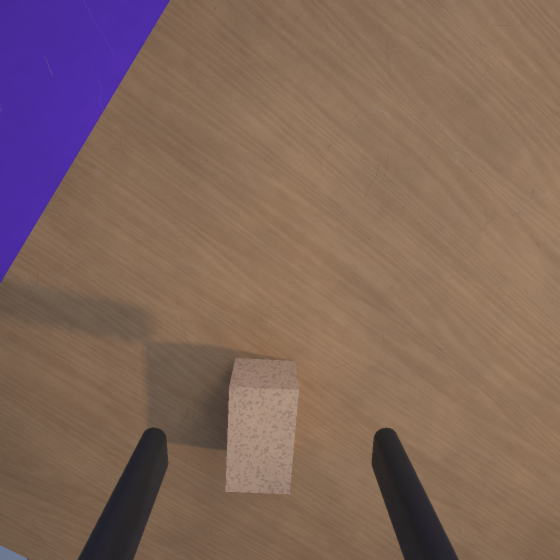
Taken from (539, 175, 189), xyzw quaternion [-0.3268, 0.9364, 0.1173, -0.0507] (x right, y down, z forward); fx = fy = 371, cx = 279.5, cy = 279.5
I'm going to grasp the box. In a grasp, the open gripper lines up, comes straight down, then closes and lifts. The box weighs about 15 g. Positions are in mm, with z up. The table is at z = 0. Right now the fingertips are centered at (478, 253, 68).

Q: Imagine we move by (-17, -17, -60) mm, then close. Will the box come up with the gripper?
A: No.

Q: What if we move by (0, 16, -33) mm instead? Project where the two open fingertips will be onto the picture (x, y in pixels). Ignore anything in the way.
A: (168, 423) and (332, 423)

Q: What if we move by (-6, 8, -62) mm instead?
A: (198, 387) and (341, 387)

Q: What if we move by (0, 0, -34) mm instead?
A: (187, 399) and (353, 399)

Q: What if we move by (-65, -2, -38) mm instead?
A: (296, 461) and (448, 461)

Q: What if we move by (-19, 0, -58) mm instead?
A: (226, 393) and (370, 393)

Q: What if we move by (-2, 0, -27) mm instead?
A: (187, 410) and (359, 410)

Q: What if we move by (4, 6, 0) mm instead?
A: (149, 454) and (353, 454)

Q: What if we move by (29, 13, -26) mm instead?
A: (113, 394) and (290, 394)
